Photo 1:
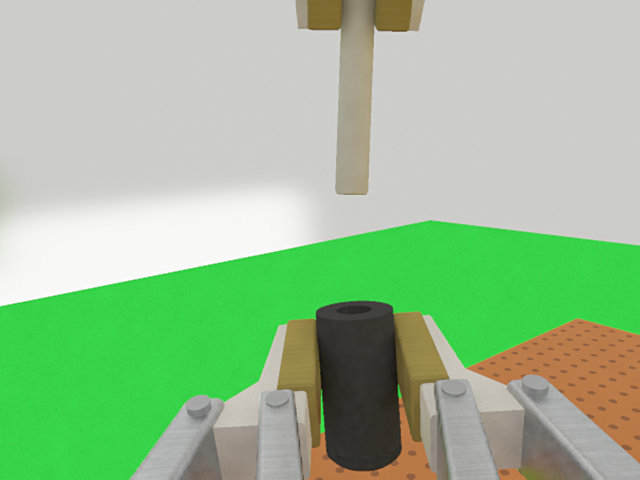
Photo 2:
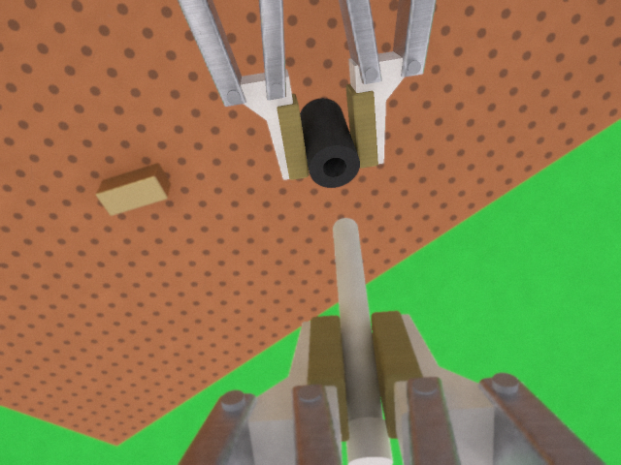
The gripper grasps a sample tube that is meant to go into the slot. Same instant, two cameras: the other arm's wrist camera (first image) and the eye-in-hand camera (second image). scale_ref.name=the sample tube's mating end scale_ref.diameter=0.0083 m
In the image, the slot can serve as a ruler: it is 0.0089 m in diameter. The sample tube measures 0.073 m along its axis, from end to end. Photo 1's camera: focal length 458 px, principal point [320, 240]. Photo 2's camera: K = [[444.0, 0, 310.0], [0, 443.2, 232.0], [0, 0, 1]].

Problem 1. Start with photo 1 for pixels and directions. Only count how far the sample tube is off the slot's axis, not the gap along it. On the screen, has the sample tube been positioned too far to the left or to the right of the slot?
It has been positioned too far to the right.
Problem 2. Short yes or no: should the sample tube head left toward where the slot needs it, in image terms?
Yes
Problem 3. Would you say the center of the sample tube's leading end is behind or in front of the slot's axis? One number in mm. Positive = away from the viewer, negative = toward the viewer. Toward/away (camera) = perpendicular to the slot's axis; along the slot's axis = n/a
3.1
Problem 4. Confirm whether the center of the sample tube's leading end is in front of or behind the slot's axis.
behind
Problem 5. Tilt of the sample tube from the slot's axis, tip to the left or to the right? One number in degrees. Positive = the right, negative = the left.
-6
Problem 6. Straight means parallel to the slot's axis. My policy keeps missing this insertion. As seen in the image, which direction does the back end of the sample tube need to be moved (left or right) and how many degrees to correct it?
Left, 6 degrees
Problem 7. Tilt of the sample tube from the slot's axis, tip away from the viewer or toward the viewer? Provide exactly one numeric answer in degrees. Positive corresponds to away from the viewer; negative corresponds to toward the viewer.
-3
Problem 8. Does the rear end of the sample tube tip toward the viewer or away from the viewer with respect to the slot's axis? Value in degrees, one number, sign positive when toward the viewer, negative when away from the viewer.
-3
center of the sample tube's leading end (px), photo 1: [351, 194]
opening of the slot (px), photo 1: [354, 309]
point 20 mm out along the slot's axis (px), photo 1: [348, 230]
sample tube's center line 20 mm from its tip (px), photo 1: [354, 113]
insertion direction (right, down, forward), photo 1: [0.07, 0.99, 0.09]
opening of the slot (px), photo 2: [334, 167]
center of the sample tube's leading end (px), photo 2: [345, 225]
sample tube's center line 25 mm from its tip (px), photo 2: [351, 286]
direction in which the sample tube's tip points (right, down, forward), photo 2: [-0.02, -0.73, 0.68]
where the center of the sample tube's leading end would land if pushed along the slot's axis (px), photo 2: [331, 174]
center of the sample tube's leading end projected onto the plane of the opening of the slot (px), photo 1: [359, 306]
